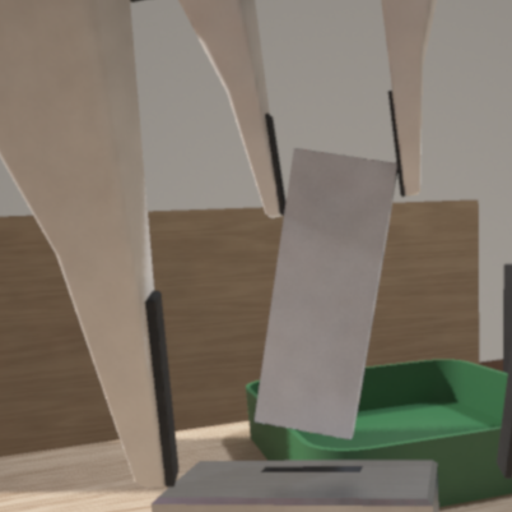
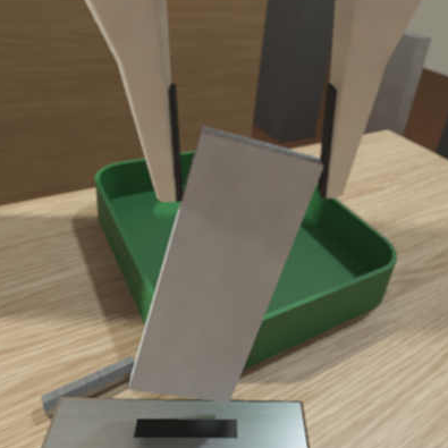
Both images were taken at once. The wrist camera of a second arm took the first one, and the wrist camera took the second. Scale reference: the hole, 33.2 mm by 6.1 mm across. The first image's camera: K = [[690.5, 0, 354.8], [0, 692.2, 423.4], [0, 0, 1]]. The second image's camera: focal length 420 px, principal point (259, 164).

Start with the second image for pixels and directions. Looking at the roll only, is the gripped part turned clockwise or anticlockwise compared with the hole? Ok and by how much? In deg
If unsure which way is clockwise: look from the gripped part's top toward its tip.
anticlockwise, 1°

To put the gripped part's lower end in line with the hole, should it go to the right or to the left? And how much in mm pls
right, 2.7 mm

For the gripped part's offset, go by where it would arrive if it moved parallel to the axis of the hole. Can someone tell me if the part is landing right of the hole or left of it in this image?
It's landing left of it.

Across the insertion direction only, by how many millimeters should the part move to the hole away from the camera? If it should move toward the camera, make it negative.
-5.3 mm

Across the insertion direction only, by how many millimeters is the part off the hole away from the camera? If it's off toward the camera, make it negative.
+5.3 mm

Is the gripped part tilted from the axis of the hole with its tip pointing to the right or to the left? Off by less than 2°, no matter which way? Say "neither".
left

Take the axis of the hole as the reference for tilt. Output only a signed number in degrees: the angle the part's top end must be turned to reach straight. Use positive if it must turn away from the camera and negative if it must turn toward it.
-7

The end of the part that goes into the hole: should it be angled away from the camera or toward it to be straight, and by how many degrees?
Away from the camera, 7°
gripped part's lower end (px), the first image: (303, 429)
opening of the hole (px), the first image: (311, 469)
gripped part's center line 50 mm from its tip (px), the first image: (327, 277)
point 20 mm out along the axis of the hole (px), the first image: (307, 410)
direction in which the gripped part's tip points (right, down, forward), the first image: [-0.17, 0.97, 0.17]
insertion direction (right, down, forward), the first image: [0.05, 0.96, 0.26]
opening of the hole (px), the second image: (186, 428)
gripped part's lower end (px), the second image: (180, 389)
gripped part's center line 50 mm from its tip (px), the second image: (223, 263)
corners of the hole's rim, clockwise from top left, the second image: (136, 418), (237, 419), (237, 438), (133, 437)
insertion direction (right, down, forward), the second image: [-0.12, 0.88, 0.46]
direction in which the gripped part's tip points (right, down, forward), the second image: [-0.31, 0.90, 0.32]
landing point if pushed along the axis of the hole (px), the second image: (179, 412)
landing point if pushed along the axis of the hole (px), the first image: (306, 464)

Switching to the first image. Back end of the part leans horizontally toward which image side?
Right

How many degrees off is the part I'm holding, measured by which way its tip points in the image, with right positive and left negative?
-13°
